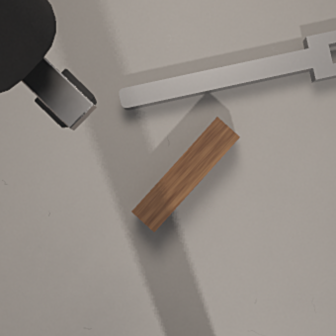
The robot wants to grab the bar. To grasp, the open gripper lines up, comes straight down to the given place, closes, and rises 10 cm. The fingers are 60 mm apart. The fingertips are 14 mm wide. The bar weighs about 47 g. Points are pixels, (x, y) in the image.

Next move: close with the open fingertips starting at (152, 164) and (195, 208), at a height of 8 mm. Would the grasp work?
Yes.
